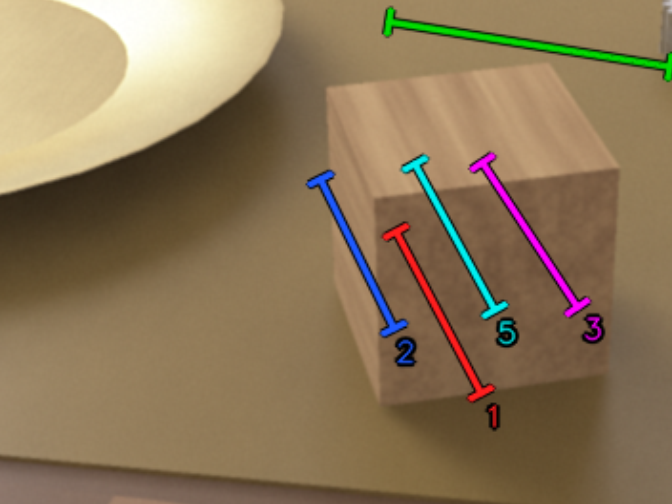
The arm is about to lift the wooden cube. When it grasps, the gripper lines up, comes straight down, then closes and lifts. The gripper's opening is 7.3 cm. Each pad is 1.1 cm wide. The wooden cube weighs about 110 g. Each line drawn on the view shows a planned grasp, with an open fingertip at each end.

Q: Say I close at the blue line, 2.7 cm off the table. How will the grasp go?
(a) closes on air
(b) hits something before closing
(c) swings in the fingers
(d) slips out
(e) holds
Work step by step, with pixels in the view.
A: Open fingertips: [320, 179] and [393, 328]
Way in: clear.
The fingers overlap it by 3.0 cm from their tips.
Width at the pads: 5.6 cm
Once gripped, the pads press on it head-on.
Weight: about 110 g
Center of mass: [466, 229], 2.8 cm horizontally from the middle of where it's gripped
The pads can hold that.
Answer: e
